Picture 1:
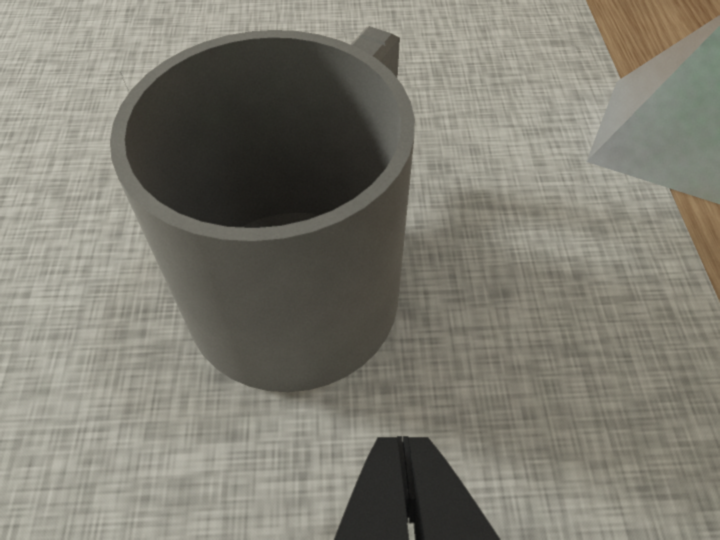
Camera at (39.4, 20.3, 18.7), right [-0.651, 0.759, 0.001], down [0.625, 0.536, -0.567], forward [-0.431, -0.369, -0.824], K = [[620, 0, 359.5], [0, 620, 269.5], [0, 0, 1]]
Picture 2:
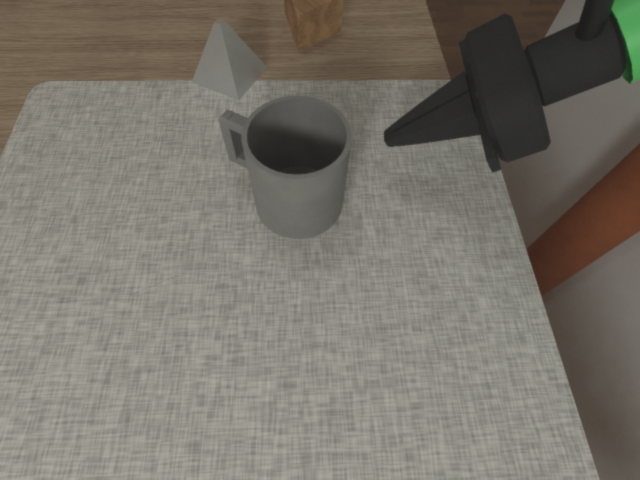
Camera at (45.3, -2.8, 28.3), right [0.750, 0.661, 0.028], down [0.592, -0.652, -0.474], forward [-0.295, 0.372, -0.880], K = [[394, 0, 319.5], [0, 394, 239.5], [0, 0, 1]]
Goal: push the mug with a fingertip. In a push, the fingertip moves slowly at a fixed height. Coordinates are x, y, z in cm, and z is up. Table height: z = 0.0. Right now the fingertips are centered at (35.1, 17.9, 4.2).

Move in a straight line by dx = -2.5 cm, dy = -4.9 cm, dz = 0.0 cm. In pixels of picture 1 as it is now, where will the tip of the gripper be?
(320, 271)

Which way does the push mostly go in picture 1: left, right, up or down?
up

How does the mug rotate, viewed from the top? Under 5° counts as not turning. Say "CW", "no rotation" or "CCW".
no rotation

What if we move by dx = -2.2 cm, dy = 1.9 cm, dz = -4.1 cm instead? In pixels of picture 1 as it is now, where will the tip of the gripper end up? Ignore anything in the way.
(491, 476)

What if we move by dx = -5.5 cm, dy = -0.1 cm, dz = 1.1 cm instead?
(534, 273)

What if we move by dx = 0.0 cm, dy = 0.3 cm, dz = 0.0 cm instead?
(413, 456)
